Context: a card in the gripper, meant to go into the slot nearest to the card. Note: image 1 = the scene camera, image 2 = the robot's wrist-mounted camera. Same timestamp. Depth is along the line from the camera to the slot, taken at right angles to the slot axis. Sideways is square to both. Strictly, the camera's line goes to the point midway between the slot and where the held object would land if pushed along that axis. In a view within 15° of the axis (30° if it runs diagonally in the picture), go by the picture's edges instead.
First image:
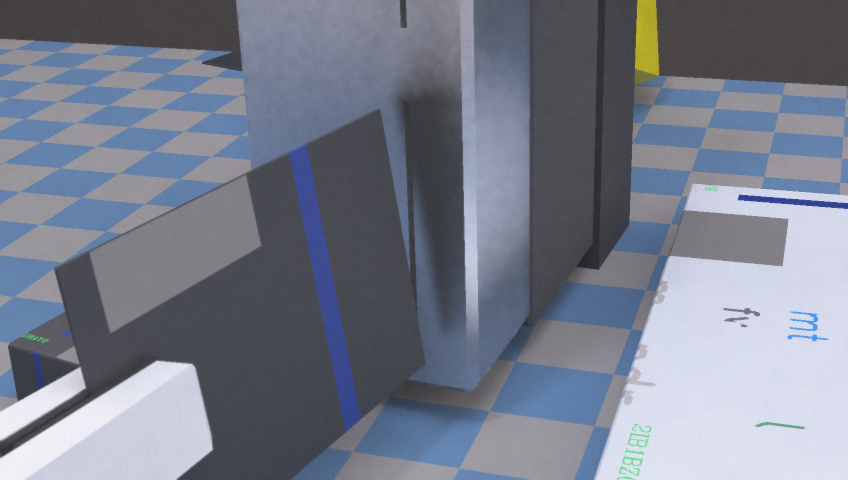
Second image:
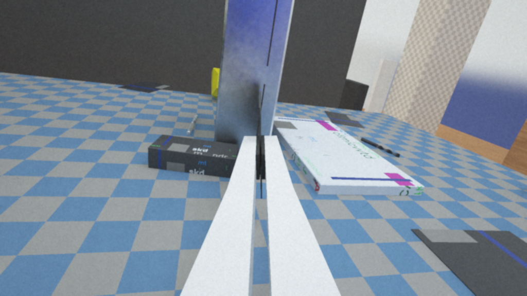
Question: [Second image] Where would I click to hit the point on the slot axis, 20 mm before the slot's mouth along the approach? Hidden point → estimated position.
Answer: (262, 122)

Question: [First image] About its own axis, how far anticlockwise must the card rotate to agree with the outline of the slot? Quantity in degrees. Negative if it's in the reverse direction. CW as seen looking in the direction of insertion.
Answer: -9

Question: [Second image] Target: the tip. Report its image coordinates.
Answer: (260, 117)

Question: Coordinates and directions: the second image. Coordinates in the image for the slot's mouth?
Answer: (259, 115)

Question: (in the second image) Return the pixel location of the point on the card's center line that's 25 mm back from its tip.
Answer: (260, 125)

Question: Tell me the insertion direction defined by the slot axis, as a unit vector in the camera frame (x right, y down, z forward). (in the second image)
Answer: [-0.12, -0.39, 0.91]

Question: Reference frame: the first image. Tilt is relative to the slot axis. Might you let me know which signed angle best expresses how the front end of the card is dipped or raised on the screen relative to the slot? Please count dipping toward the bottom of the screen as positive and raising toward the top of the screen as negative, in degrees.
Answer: +6°

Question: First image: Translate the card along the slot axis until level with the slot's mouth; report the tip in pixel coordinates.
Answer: (412, 230)

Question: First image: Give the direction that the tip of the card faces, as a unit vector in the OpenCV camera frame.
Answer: [0.49, -0.34, 0.80]

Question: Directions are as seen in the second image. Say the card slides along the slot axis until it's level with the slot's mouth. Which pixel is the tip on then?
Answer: (260, 115)

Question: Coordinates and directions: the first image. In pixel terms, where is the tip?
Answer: (402, 239)

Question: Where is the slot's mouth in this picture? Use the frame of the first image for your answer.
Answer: (411, 230)

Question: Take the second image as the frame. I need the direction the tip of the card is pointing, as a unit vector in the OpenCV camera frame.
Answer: [-0.01, -0.36, 0.93]

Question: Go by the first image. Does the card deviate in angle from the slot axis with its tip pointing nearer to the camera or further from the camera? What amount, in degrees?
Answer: Nearer, 4 degrees

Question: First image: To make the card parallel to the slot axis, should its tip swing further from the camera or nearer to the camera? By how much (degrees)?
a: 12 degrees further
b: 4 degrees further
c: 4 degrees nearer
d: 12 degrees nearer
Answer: b

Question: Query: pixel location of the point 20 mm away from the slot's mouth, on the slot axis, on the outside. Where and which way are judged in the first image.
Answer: (370, 269)

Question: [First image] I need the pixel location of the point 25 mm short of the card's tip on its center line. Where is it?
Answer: (333, 286)
